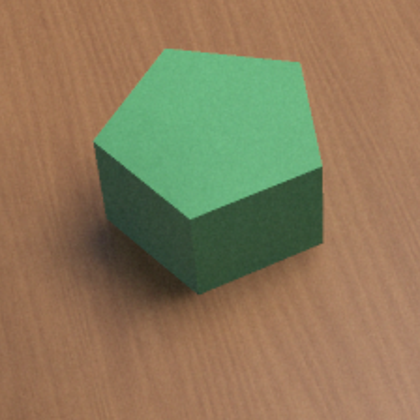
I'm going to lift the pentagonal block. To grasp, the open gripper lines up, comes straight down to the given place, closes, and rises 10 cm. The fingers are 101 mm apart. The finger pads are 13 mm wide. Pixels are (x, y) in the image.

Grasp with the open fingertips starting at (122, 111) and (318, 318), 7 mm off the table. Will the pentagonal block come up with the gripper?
Yes
